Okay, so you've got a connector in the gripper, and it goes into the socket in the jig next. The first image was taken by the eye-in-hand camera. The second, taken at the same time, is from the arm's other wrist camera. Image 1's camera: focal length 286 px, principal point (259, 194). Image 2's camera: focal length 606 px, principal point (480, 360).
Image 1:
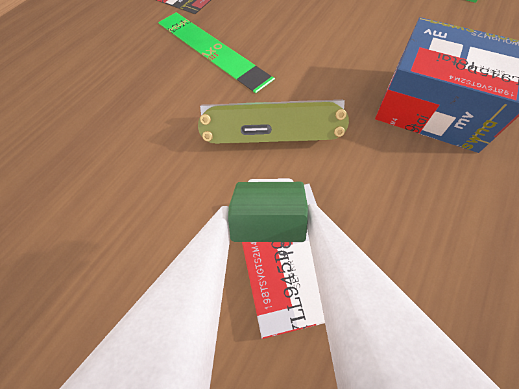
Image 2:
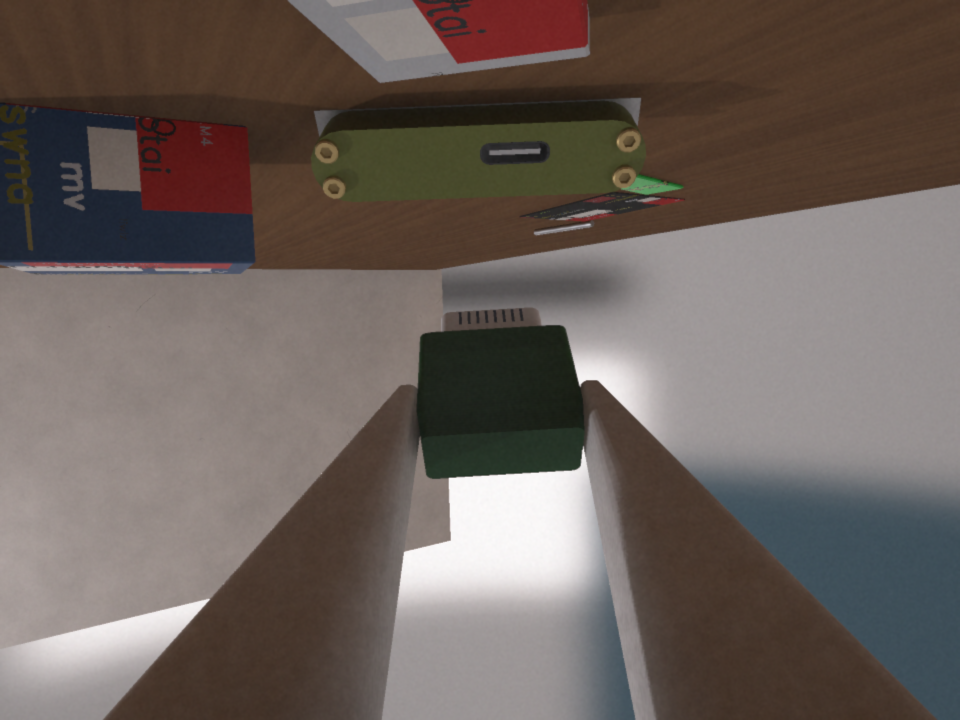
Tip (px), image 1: (270, 183)
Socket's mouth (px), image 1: (256, 129)
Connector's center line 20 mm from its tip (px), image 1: (268, 209)
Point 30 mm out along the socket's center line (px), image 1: (254, 143)
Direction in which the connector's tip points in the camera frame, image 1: [0.06, -0.45, 0.89]
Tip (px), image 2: (490, 318)
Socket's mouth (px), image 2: (514, 153)
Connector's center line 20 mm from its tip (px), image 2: (497, 398)
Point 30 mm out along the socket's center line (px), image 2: (519, 203)
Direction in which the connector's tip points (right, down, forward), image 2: [-0.04, -0.65, 0.75]
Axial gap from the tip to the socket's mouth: 77 mm
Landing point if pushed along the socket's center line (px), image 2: (487, 147)
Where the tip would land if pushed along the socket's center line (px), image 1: (268, 132)

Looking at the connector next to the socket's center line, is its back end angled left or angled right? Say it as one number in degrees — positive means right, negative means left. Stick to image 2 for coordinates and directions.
3

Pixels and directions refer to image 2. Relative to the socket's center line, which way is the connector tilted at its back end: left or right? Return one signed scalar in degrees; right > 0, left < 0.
3

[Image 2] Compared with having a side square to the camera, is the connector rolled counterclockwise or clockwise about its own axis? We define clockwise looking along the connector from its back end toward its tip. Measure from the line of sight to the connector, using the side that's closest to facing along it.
Clockwise

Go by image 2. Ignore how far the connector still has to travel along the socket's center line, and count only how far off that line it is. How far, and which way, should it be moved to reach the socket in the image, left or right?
7 mm right

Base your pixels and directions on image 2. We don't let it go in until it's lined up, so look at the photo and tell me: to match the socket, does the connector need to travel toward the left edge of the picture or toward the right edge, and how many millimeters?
Toward the right edge, 7 mm

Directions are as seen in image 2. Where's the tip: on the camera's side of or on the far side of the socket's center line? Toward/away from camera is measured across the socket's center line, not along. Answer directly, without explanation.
Camera's side

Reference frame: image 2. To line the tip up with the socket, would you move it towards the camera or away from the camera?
Away

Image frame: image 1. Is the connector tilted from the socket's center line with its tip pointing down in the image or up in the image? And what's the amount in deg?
0°
